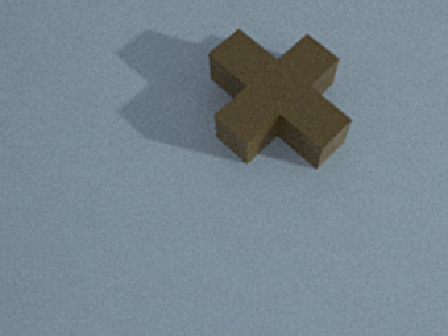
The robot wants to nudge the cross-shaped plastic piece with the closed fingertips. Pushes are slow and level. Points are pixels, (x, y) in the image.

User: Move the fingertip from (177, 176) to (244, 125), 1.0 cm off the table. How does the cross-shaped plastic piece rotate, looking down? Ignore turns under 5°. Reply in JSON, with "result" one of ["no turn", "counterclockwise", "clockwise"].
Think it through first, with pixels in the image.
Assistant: In the image, it goes mostly right.
The center of mass is at (277, 98).
The push's line passes through the center of mass.
Pushing right, through the center of mass, slides it with almost no turn.
Answer: {"result": "no turn"}
